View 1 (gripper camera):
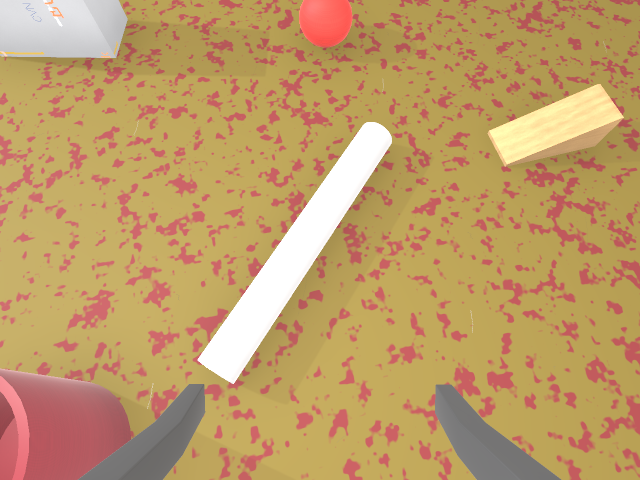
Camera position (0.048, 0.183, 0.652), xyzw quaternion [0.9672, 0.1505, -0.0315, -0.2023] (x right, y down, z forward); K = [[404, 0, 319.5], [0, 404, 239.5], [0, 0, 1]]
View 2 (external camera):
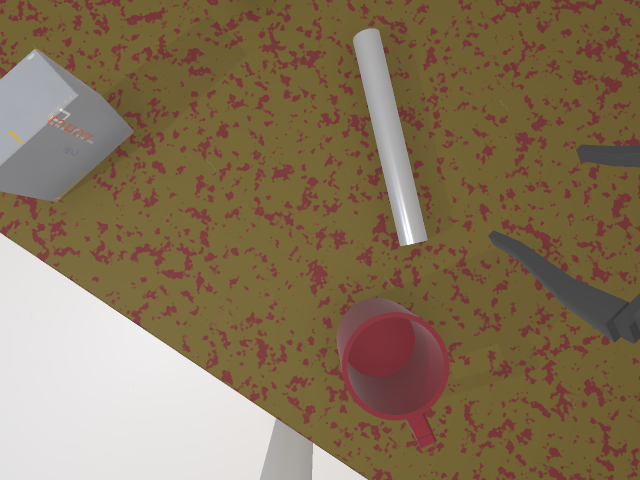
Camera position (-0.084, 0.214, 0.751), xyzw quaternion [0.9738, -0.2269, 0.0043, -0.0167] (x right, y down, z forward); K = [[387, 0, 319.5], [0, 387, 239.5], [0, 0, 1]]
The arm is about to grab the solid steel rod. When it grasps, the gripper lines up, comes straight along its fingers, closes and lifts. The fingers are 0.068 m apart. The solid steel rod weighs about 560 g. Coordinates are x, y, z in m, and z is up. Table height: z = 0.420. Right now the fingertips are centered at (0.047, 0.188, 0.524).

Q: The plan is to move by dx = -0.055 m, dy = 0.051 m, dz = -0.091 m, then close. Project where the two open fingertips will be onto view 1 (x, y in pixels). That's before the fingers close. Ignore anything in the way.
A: (195, 280) and (314, 281)

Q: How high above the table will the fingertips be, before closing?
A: 0.012 m

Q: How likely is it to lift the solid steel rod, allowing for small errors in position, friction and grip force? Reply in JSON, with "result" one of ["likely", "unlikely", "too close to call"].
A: {"result": "unlikely"}

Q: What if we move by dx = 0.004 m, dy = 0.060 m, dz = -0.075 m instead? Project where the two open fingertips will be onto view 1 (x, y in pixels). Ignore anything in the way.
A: (296, 289) and (427, 289)

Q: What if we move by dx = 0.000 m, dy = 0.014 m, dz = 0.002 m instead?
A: (222, 350) and (446, 351)

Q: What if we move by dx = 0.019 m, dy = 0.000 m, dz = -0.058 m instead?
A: (281, 419) and (443, 419)

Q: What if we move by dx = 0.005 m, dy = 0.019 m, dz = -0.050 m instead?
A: (263, 362) and (424, 362)

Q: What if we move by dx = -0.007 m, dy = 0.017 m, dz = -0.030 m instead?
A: (225, 351) and (403, 351)

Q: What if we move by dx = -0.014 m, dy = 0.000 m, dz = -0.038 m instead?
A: (196, 390) and (373, 391)
